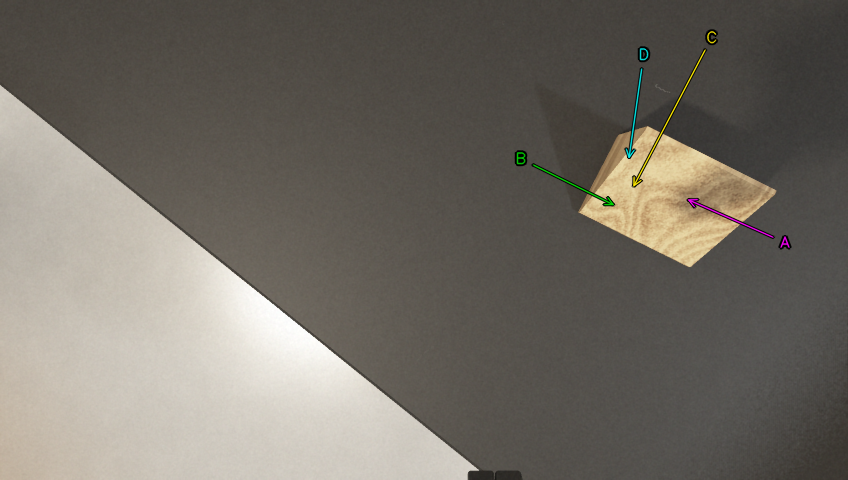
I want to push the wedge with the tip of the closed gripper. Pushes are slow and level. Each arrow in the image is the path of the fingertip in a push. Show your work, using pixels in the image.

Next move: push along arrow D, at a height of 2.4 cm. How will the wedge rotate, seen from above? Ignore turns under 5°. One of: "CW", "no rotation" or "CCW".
Center of mass: (670, 190)
Path: (641, 68) to (629, 157)
Looking along the push, its line passes 2.3 cm right of the center of mass.
Pushing on the right turns it counterclockwise.
Answer: CCW
